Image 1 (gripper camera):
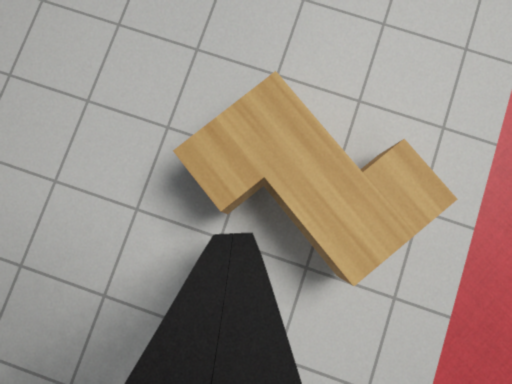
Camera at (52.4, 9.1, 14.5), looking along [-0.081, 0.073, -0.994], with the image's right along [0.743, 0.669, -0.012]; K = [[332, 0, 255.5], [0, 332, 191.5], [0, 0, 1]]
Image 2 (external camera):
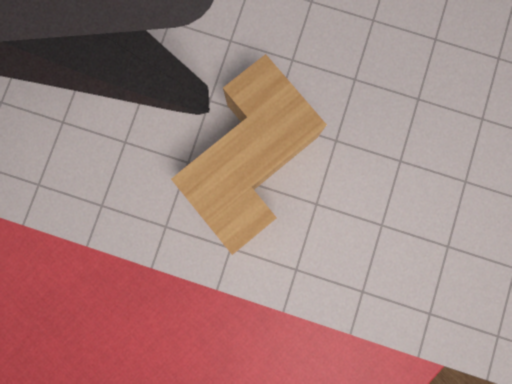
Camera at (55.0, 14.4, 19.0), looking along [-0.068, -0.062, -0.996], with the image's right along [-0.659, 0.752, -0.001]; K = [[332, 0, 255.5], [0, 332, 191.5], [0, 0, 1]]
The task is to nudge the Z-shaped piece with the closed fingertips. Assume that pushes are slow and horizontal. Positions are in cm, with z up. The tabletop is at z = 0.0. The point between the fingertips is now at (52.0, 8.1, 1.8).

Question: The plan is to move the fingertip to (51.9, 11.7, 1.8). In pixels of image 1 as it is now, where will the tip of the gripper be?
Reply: (295, 169)

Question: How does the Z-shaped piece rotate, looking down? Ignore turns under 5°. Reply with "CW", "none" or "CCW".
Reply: CW
